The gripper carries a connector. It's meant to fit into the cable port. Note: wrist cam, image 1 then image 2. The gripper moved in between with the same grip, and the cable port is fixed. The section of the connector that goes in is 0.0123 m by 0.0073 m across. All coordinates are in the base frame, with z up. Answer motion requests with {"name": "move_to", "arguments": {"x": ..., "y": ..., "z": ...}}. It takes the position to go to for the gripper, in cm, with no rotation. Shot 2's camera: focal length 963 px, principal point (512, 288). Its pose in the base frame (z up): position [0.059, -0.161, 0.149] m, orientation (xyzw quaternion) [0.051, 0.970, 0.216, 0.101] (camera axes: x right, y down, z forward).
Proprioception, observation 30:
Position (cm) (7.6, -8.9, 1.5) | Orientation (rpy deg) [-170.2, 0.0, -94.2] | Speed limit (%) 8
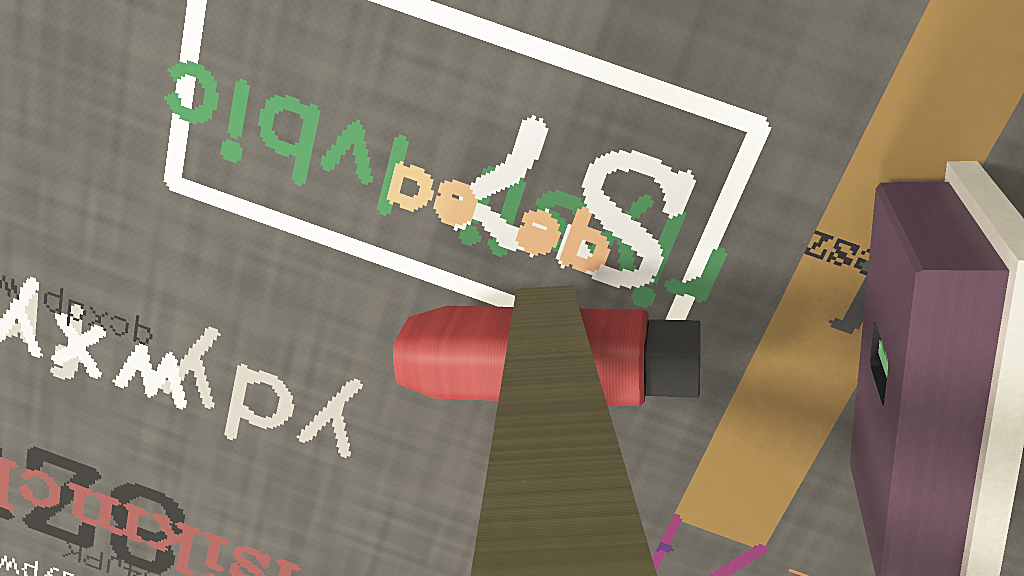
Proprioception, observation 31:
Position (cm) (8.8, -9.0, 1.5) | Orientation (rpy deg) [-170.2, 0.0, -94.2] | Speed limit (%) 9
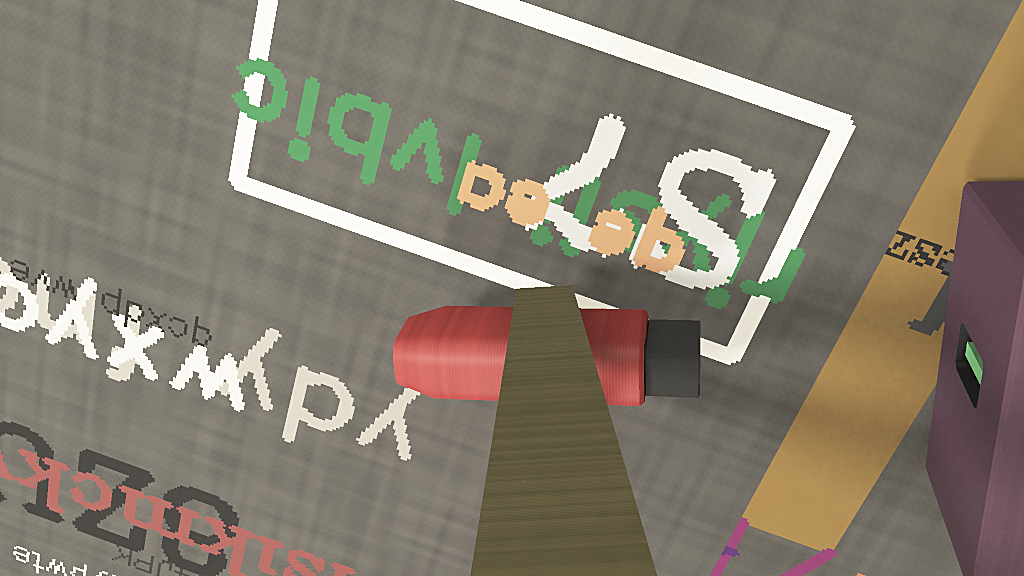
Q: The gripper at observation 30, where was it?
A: (7.6, -8.9, 1.5)

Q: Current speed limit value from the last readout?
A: 9%

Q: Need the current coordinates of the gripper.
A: (8.8, -9.0, 1.5)
